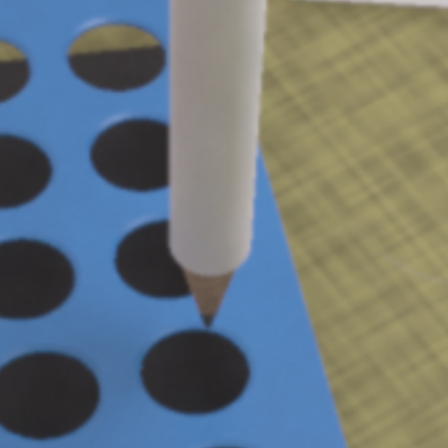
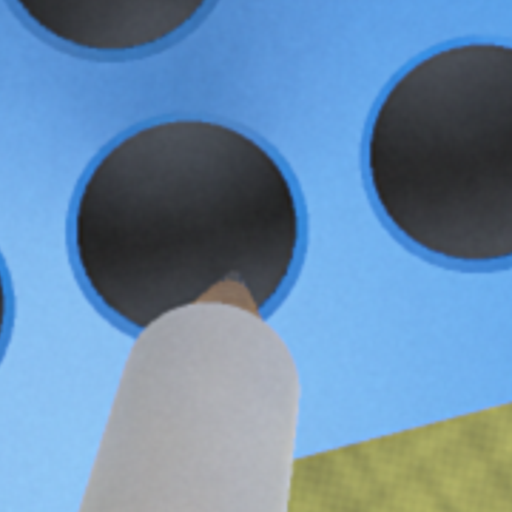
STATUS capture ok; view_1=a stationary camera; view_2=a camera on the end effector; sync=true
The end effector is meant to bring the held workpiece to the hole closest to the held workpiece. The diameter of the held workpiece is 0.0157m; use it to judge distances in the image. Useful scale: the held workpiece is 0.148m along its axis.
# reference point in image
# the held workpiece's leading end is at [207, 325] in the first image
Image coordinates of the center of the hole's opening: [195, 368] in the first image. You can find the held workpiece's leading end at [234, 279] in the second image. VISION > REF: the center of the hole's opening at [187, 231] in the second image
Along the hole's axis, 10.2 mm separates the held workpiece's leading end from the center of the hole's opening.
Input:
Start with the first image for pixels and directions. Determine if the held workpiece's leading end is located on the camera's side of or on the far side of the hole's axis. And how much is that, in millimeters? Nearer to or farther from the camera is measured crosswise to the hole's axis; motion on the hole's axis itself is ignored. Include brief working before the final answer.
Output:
The first image: leading end at [207, 325], hole at [195, 368]
The second image: leading end at [234, 279], hole at [187, 231]
Let g be the gap along the axis, d the offset away from the first image's camera, and s the offset to the right in the first image
s ≈ 2.4 mm
In the first image it looks 9.2 mm out along the axis: 0.59 g + 0.8 d = 9.2
In the second image it looks 3.3 mm across the axis (right is positive): 0.98 d - 0.22 s = 3.3
Solving: g = 10.3 mm, d = 3.9 mm
Answer: Far side, 3.9 mm
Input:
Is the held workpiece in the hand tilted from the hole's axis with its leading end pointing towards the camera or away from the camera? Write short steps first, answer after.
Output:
If it were straight, the held workpiece would be seen about 38° from end-on
It's seen about 29° from end-on
Its back end leans 38 - 29 = 9° towards the camera, so its leading end points away from the camera
Answer: Away
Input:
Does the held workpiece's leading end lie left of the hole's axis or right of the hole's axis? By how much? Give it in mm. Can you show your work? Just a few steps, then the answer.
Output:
Leading end at [207, 325], hole at [195, 368]
Gap along the axis ≈ 10.2 mm
Pushed straight in, it lands at [206, 354]
Its miss has a component of 11.2 px right
Scale that way ≈ 4.77 px/mm
Offset = 11.2 / 4.77 = 2.3 mm
Answer: Right, 2.3 mm
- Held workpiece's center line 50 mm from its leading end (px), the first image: [211, 198]
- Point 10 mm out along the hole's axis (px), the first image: [195, 340]
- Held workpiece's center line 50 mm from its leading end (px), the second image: [197, 451]
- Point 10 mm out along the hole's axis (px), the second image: [194, 257]
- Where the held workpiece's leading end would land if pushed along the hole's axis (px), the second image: [225, 251]
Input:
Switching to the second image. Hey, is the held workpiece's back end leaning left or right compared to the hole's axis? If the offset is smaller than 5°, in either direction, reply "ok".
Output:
Left
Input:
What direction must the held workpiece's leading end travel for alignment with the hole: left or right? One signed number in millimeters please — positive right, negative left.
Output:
-3.2
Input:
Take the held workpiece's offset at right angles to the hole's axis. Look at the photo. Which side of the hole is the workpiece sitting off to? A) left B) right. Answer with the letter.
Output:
B
